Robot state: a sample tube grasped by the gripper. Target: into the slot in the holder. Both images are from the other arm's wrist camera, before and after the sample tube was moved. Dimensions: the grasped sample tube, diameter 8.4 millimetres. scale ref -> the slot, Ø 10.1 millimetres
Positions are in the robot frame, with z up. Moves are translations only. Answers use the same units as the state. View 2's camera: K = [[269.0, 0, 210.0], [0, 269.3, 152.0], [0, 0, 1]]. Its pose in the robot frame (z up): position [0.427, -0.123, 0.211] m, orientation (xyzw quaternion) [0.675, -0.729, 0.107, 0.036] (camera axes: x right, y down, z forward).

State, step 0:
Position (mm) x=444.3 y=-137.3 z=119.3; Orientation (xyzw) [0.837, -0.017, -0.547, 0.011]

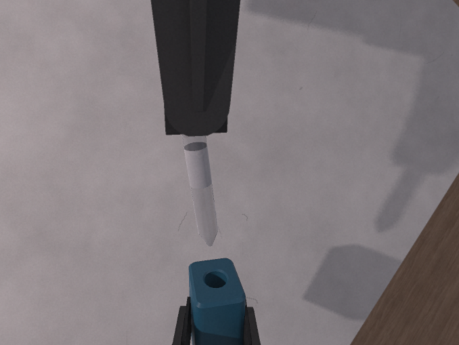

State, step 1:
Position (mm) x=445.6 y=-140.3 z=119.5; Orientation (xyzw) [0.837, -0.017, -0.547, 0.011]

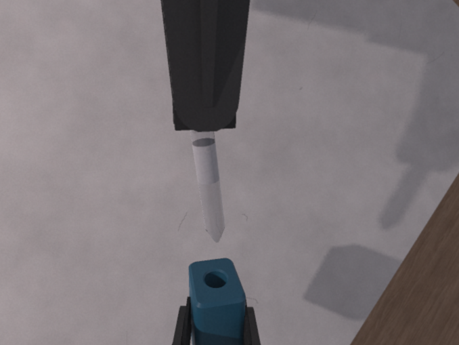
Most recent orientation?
[0.837, -0.017, -0.547, 0.011]
